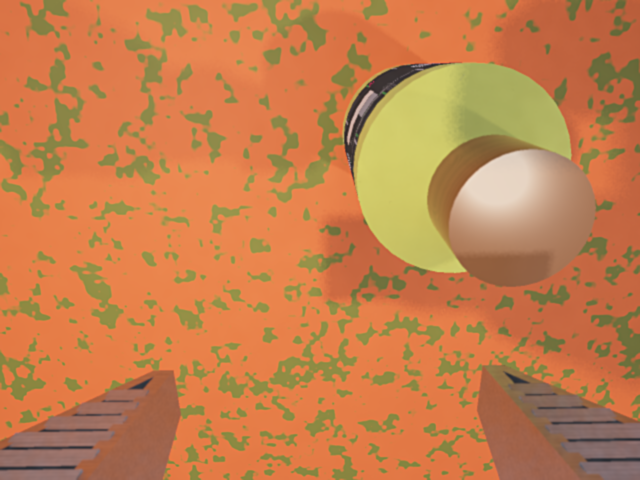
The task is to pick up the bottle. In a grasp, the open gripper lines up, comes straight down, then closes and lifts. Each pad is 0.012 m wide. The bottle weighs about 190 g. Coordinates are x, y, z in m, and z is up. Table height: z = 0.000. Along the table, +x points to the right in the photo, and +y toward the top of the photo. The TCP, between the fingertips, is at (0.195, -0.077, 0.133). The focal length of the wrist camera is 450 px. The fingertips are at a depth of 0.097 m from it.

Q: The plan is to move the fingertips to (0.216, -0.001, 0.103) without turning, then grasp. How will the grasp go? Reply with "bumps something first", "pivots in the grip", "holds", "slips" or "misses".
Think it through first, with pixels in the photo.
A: Open fingertips: (277, 15) and (579, 8)
Their height above the table: 0.103 m
Way in: clear.
Between the pads: nothing. They close 0.015 m to the side of it.
Answer: misses
